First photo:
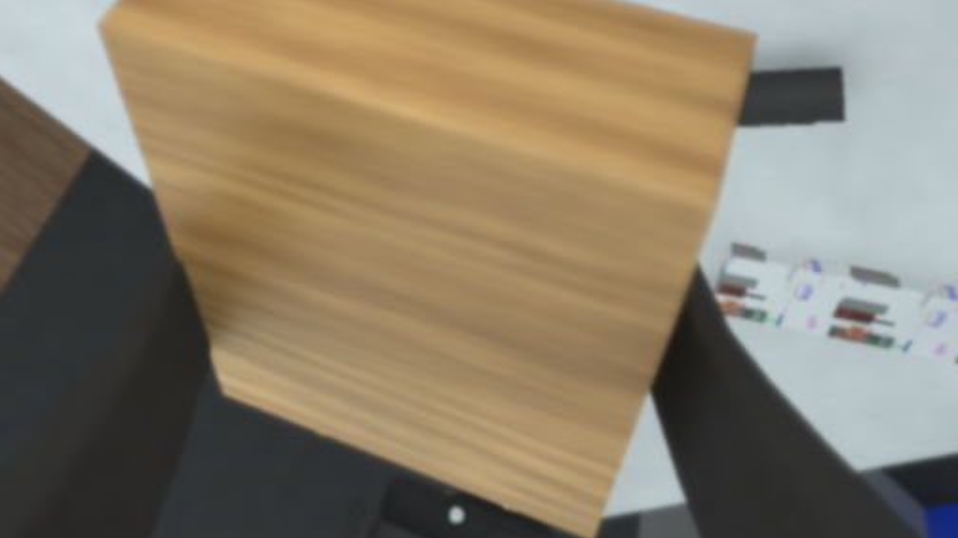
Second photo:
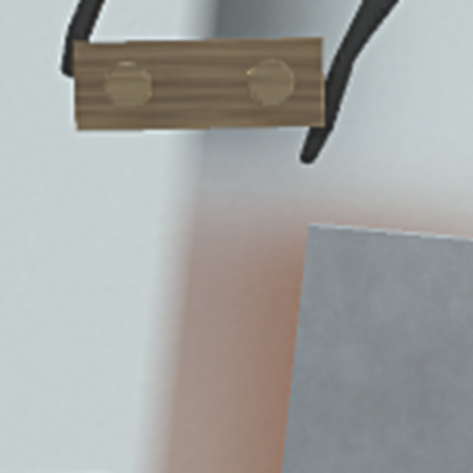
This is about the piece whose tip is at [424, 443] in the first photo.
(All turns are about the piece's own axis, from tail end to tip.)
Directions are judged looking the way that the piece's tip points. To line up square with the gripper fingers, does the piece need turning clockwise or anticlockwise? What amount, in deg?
Anticlockwise, 21.3 degrees
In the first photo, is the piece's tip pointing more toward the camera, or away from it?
Away
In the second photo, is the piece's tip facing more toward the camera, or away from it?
Toward
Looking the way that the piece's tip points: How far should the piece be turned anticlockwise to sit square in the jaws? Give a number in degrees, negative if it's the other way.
21.3
